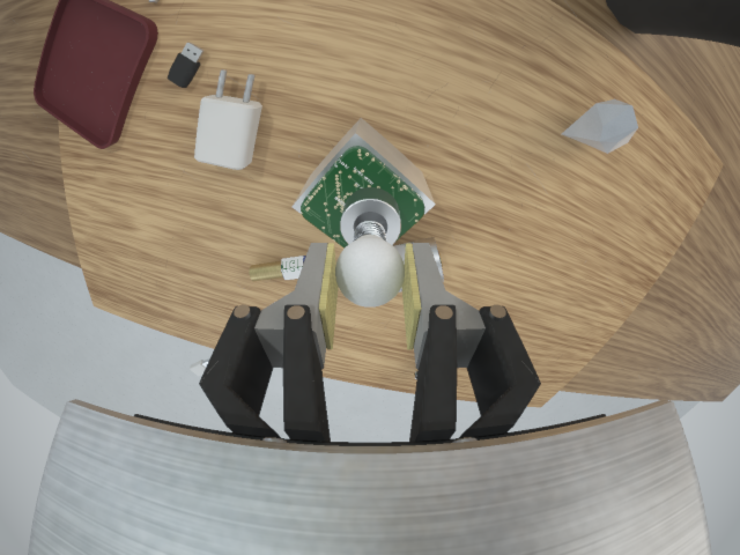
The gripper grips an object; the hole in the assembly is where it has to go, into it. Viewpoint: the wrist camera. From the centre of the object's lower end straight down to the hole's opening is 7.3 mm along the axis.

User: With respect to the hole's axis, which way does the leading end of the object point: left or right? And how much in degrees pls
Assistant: 1 degree left
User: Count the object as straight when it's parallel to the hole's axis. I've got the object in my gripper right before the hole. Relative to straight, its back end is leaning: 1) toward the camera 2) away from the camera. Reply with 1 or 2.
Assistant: 1
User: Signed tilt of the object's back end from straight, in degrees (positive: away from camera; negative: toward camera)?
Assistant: -2°
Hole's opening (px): (370, 227)
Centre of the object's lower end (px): (370, 234)
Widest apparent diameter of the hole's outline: 34 px
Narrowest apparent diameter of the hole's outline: 30 px
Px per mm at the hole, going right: 2.2
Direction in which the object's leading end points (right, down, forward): [0.00, -0.56, 0.83]
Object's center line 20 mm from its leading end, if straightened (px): (368, 259)
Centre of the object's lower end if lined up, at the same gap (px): (370, 235)
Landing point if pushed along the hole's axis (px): (370, 226)
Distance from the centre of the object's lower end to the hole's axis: 0.4 mm
